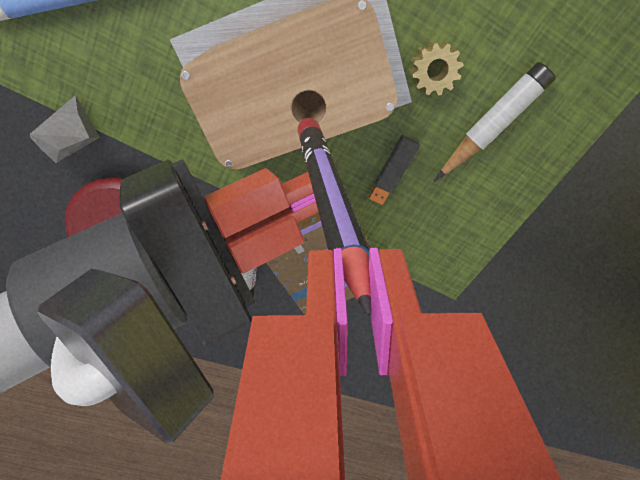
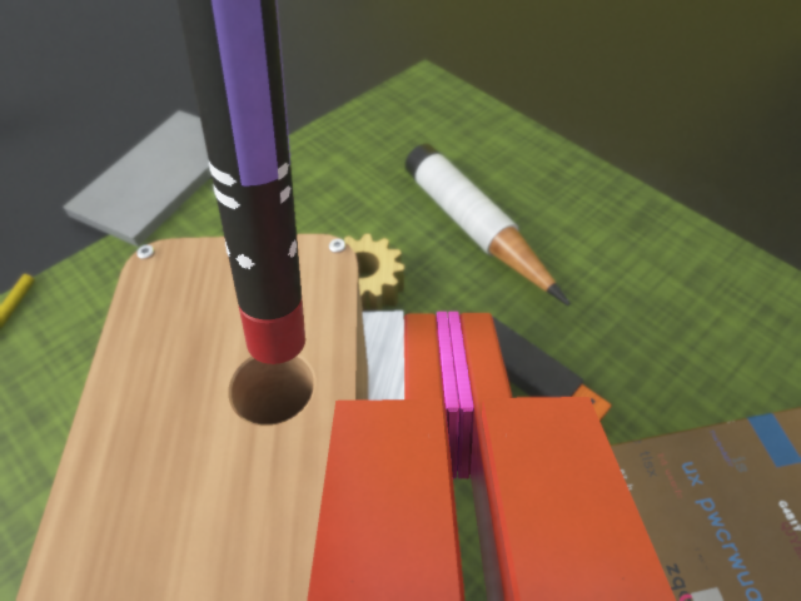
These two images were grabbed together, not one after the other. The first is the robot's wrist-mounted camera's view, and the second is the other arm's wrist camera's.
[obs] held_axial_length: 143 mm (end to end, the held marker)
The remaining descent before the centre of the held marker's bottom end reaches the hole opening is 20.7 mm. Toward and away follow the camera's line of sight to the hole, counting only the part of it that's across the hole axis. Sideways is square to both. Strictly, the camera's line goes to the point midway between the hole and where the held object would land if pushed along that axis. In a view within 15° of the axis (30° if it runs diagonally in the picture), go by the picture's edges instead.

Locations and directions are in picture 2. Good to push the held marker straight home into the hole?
Not yet. Swing the held marker's back end 7° to the left and 4° nearer to the camera, pivoting on its leading end. Move the held marker 4.0 mm to the left and 3.3 mm further from the camera. Then push it straight in.
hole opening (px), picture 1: (308, 108)
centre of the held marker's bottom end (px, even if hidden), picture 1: (308, 128)
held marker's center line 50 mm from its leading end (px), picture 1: (321, 167)
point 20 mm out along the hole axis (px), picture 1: (308, 118)
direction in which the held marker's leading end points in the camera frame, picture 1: [-0.13, -0.54, 0.83]
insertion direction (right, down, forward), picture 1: [0.00, -0.51, 0.86]
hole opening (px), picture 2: (272, 385)
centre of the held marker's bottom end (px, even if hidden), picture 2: (276, 343)
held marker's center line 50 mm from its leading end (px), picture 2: (245, 125)
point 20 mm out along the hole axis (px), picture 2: (254, 339)
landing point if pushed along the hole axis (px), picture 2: (292, 391)
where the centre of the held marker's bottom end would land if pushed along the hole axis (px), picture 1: (309, 117)
